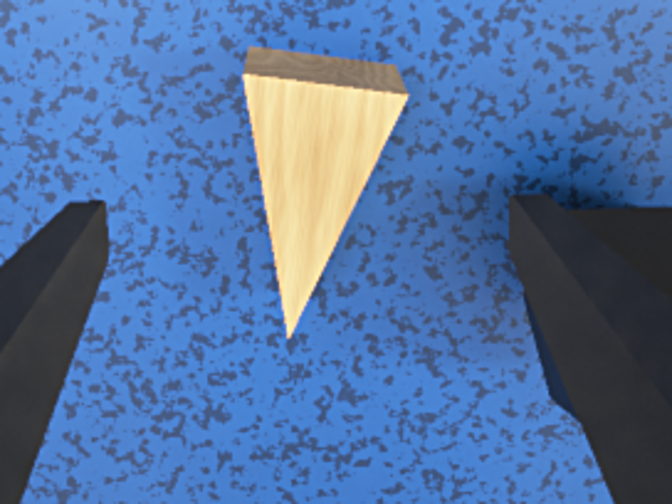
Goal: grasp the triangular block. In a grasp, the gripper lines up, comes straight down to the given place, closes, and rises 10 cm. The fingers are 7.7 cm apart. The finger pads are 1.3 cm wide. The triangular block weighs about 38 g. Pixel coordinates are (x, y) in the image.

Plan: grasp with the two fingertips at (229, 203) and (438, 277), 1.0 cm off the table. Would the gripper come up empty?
No
